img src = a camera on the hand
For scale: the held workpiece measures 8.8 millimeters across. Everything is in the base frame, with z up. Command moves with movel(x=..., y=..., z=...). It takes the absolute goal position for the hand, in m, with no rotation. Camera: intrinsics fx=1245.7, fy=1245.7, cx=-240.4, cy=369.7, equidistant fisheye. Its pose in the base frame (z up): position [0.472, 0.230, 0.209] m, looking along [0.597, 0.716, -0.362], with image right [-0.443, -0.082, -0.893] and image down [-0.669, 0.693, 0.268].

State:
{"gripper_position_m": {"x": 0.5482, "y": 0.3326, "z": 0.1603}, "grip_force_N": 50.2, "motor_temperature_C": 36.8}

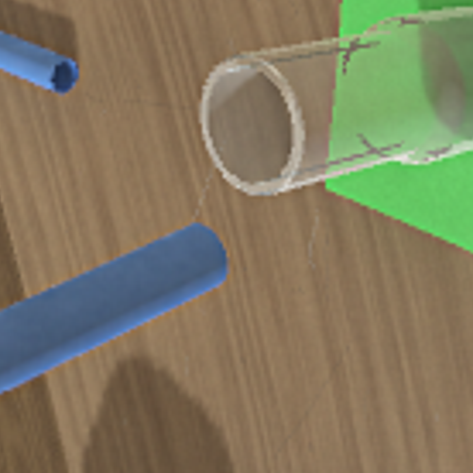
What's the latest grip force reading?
50.2 N
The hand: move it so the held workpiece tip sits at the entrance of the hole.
movel(x=0.5581, y=0.3213, z=0.1474)
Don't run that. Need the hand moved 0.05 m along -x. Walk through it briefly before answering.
Now at {"x": 0.5482, "y": 0.3326, "z": 0.1603}
Move by {"x": -0.0500, "y": 0.0000, "z": 0.0000}
x: 0.5482 - 0.0500 = 0.4982
y: 0.3326 + 0.0000 = 0.3326
z: 0.1603 + 0.0000 = 0.1603
=> movel(x=0.4982, y=0.3326, z=0.1603)
